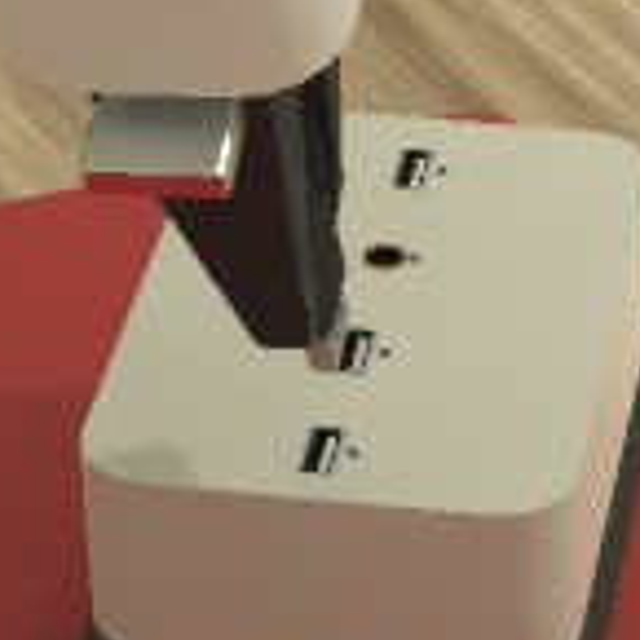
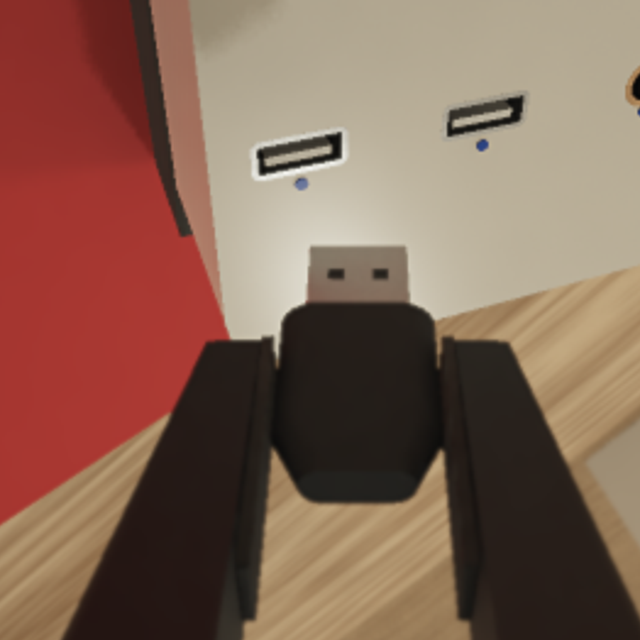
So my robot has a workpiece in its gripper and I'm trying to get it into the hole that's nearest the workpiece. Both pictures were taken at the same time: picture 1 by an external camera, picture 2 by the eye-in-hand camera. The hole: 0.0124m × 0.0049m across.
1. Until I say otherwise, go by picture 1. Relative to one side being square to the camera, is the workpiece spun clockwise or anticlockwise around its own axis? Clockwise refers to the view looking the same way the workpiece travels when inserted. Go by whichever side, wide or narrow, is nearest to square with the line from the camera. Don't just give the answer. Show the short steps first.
Across its leading end, its midline runs from x=316, y=341 to x=343, y=342
Square to the camera, that would run from x=316, y=345 to x=343, y=338
So it's rolled about 21° clockwise
Answer: clockwise

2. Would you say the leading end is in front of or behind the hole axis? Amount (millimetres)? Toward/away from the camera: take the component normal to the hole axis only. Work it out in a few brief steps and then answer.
Picture 1: leading end at x=329, y=342, hole at x=321, y=450
Picture 2: leading end at x=358, y=258, hole at x=300, y=153
Let g be the gap along the axis, d the offset away from picture 1's camera, and s the offset to the right in picture 1
s ≈ 1.9 mm
In picture 1 it looks 17.2 mm out along the axis: 0.81 g + 0.59 d = 17.2
In picture 2 it looks 0.2 mm across the axis (right is positive): 0.99 d - 0.16 s = 0.2
Solving: g = 20.9 mm, d = 0.5 mm
Answer: behind, 0.5 mm

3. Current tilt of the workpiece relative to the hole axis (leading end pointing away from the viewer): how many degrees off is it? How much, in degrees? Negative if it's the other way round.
19

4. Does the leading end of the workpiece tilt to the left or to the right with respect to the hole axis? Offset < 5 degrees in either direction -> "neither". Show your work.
Leading end at x=329, y=342
10 mm back along its center line: x=319, y=305
If it were straight, that would be at x=328, y=289
The difference has a component of 8.8 px to the left
At about 6.36 px/mm, that's 8.8 / 6.36 = 1.4 mm
Its rear end leans asin(1.4 / 10) = 8° that way, so its leading end points to the right
Answer: right

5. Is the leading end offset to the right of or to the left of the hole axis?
right

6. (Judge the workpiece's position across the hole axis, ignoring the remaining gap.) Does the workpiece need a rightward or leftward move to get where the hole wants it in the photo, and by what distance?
Leftward, 1.9 mm
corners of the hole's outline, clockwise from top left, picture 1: x=314, y=427, x=343, y=429, x=329, y=474, x=299, y=471
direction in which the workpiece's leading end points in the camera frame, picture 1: [0.12, 0.56, 0.82]
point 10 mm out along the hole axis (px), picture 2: x=323, y=196
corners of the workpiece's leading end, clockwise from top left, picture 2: x=309, y=244, x=407, y=244, x=405, y=272, x=310, y=272
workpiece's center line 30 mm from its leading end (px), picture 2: x=357, y=449
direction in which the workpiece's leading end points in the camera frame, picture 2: [-0.01, -0.60, 0.80]
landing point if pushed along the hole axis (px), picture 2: x=306, y=162
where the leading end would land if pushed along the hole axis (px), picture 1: x=333, y=448

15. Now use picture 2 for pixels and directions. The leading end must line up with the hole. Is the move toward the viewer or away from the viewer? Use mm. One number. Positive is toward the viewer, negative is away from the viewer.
1.9

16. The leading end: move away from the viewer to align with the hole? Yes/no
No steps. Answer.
no
